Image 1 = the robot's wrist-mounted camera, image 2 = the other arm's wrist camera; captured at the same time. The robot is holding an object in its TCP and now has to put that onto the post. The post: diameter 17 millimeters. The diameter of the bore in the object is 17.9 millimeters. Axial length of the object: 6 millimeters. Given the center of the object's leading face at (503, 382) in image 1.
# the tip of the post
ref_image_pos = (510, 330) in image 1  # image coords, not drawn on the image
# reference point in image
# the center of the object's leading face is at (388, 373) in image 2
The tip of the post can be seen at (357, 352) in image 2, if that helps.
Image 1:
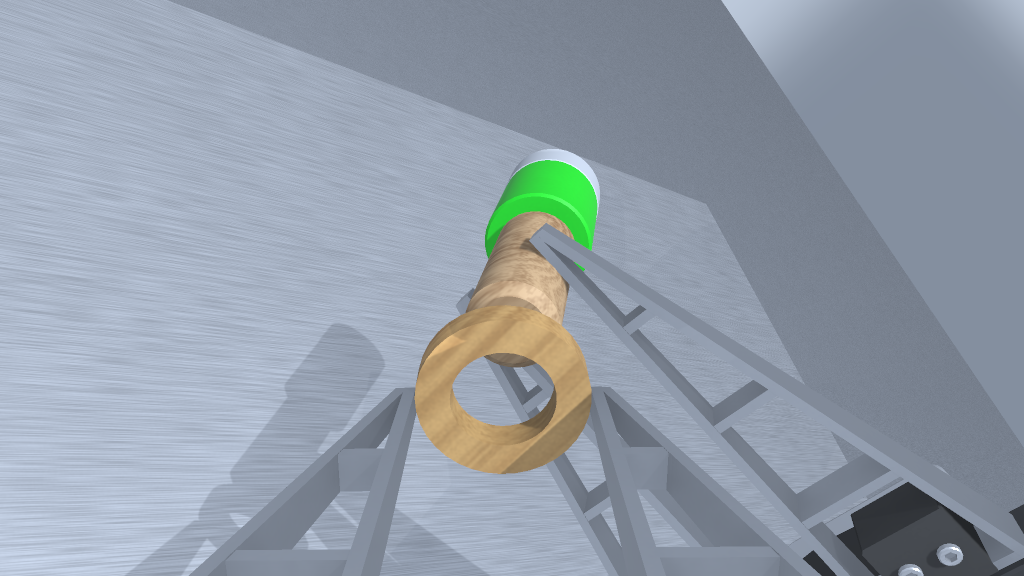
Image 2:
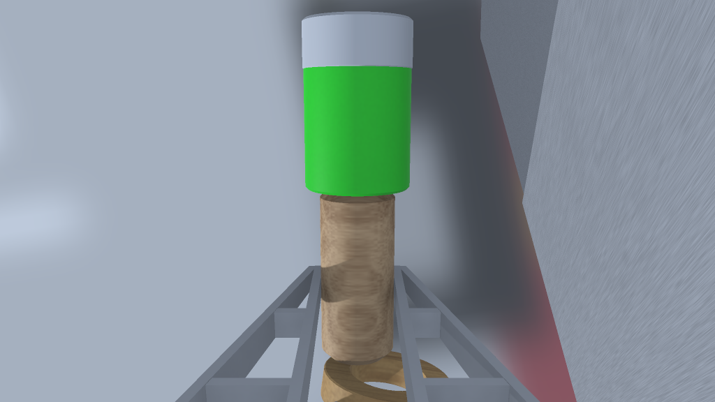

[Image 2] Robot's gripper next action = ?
Swing the object's rear end 8° right and 5° away from the camera, pivoting on its leading end. Move the object 7.2 mm left and 5.4 mm away from the camera. Then push it straight on.
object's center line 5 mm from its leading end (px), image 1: (503, 396)
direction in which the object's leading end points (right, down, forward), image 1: [-0.01, -0.39, 0.92]
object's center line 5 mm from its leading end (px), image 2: (385, 393)
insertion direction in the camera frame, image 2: [0.00, -0.98, -0.18]
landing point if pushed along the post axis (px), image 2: (388, 363)
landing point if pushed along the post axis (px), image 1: (505, 374)
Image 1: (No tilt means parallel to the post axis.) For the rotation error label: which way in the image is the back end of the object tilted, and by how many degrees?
Right, 8°
